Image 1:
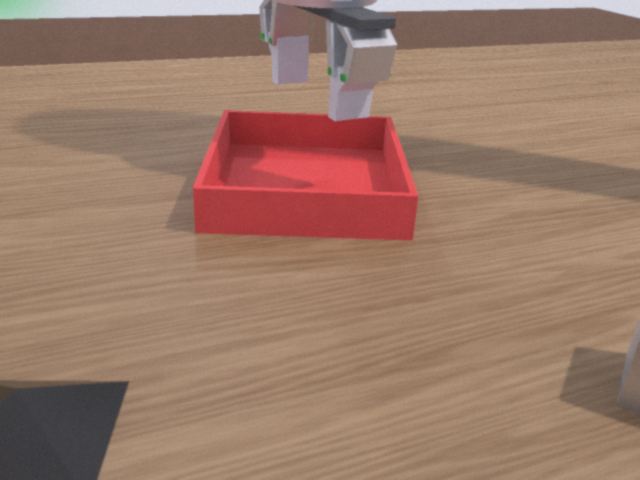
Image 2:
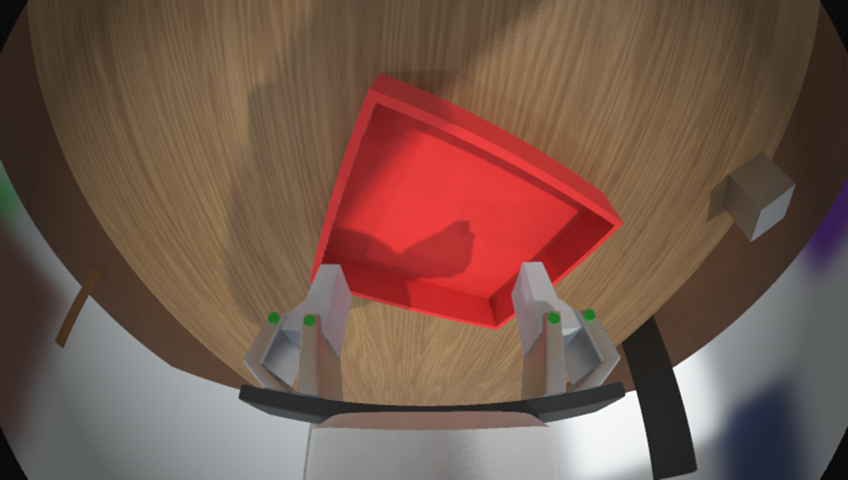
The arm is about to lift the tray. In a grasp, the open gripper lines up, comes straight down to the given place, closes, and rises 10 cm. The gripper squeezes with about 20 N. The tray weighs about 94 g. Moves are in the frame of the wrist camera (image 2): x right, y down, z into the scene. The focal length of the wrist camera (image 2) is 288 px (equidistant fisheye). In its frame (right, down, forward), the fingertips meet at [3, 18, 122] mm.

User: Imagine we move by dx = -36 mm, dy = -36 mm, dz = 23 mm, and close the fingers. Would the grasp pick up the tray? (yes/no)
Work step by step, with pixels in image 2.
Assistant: Open fingertips: [296, 207] and [433, 202]
Their height above the table: 13 mm
Way in: clear.
The fingers overlap it by 15 mm from their tips.
Width at the pads: 15 mm
Once gripped, the pads press on it head-on.
Weight: about 94 g
Center of mass: [457, 230], 70 mm horizontally from the middle of where it's gripped
The pads can hold that.
Answer: yes
